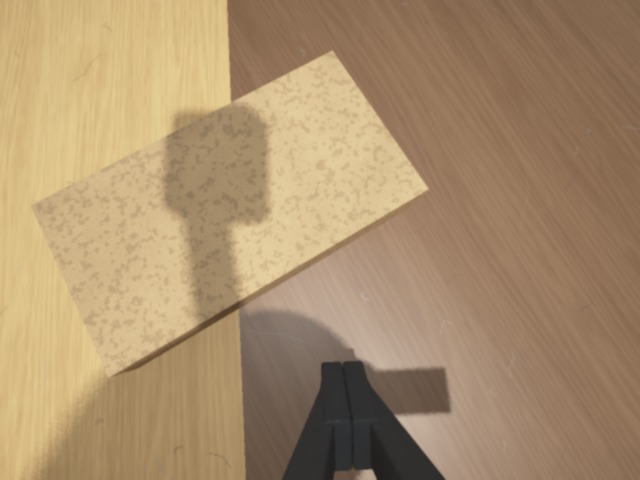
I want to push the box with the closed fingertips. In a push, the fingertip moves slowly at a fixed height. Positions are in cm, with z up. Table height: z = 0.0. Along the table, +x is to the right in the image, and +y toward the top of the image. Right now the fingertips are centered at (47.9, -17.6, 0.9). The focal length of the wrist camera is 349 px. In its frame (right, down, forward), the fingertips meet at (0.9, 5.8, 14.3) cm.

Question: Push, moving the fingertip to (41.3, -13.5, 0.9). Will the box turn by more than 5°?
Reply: Yes

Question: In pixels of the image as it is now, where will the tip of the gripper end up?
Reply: (188, 280)

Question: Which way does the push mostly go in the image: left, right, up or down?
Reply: left

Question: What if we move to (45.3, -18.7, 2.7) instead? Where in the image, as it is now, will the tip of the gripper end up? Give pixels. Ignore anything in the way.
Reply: (274, 422)

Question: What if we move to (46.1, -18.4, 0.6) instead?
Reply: (299, 398)
